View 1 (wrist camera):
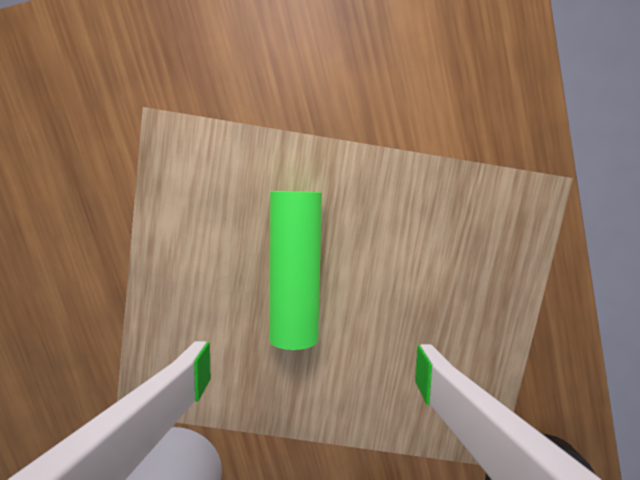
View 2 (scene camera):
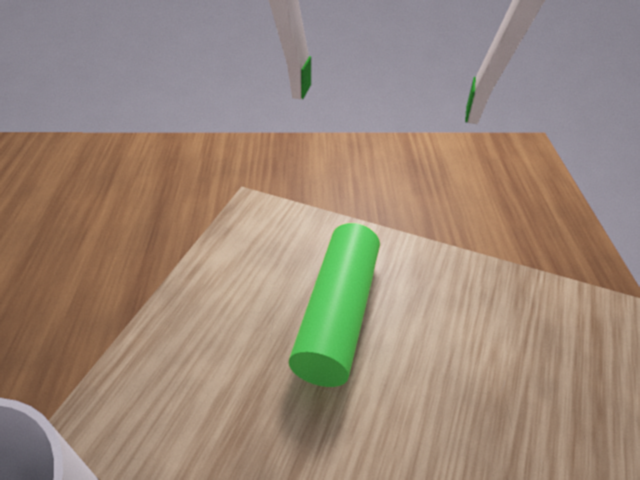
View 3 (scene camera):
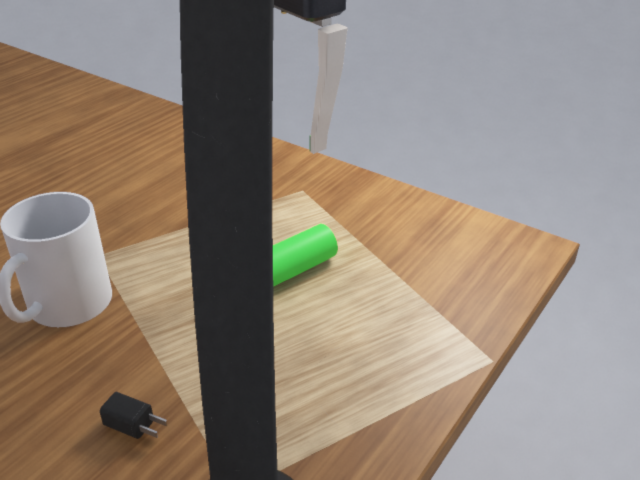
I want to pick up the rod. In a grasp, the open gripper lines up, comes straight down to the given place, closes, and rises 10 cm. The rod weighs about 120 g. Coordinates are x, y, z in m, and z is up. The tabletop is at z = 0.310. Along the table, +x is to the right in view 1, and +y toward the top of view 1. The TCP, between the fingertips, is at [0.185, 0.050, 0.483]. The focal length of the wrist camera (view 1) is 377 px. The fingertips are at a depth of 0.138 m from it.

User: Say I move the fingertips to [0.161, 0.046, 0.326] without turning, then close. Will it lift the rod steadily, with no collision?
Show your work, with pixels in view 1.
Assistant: Open fingertips: [236, 272] and [332, 273]
Their height above the table: 0.016 m
Way in: clear.
The fingers overlap it by 0.023 m from their tips.
Width at the pads: 0.038 m
Once gripped, the pads press on it head-on.
Weight: about 120 g
Center of mass: [294, 267], 0.005 m horizontally from the middle of where it's gripped
The pads can hold that.
Answer: Yes

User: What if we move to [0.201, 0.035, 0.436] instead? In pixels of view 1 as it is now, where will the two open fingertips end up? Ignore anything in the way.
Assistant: [270, 344] and [421, 346]

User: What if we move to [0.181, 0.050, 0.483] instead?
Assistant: [199, 360] and [404, 363]

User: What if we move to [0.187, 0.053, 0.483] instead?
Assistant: [217, 350] and [423, 353]

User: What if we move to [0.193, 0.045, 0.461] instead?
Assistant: [245, 346] and [421, 348]
